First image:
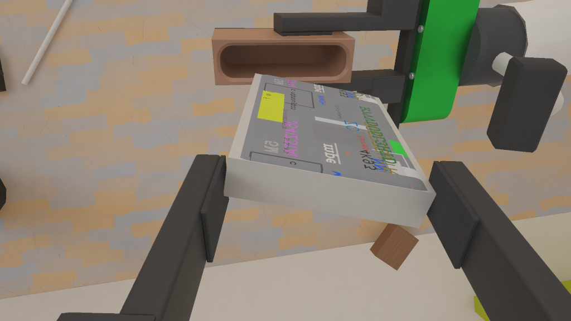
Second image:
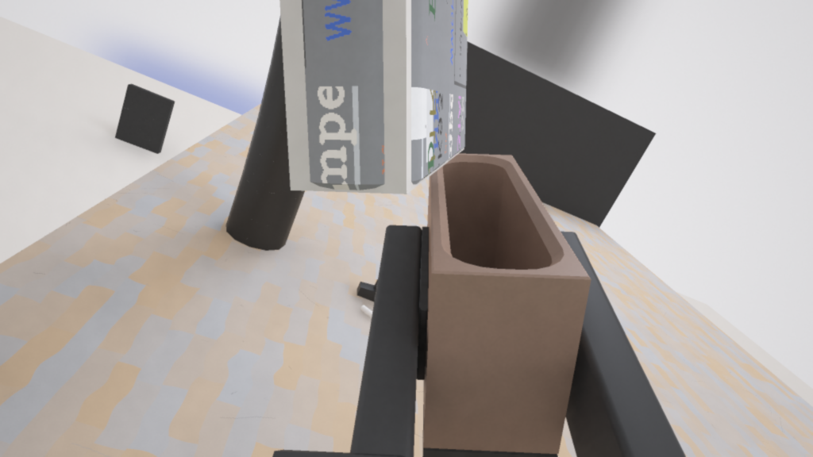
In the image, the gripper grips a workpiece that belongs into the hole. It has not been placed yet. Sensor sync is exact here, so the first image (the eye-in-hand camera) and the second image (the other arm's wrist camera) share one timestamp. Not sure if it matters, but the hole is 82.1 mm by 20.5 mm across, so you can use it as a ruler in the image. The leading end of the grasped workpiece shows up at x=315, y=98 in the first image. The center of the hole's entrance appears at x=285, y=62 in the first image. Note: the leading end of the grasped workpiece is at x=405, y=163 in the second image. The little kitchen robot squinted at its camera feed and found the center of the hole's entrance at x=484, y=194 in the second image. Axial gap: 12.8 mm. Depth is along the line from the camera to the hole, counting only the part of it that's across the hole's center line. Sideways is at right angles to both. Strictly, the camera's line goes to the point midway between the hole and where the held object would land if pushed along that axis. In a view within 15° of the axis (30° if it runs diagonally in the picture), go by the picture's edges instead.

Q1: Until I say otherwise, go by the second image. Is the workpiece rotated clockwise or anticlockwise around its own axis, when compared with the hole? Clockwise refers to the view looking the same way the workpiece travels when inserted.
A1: Clockwise
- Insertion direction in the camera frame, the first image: [-0.14, -0.48, 0.87]
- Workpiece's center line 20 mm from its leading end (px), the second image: x=405, y=68

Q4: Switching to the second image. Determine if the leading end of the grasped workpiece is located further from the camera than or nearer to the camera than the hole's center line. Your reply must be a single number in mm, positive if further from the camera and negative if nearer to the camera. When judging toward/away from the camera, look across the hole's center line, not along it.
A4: -19.5

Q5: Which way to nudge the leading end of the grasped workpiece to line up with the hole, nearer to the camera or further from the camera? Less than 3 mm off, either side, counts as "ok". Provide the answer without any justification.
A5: Further
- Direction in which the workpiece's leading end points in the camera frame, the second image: [0.00, 0.97, 0.23]

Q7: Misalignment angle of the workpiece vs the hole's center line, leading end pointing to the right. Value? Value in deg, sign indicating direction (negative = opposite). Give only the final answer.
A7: 2

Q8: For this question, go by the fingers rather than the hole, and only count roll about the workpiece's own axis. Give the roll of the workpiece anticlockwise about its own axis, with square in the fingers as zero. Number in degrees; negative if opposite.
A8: -10
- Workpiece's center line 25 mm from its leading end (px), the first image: x=317, y=114
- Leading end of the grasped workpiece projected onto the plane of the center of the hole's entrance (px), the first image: x=311, y=92
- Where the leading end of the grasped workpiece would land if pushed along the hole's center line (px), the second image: x=404, y=216

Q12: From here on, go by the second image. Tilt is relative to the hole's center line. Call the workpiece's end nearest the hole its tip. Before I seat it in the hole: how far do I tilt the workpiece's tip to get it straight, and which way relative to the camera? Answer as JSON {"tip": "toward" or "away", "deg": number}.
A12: {"tip": "away", "deg": 9}

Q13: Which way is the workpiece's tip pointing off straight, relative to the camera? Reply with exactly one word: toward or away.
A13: toward
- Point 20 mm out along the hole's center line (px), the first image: x=289, y=70

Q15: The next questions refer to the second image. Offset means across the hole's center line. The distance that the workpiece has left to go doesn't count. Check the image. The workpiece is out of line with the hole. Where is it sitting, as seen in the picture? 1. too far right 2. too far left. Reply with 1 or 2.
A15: 2
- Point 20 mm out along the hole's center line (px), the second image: x=491, y=118

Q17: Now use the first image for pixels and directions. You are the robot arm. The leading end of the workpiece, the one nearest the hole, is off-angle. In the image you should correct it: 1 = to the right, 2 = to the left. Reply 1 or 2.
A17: 2

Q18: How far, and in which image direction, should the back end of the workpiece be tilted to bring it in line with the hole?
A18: 8° to the right
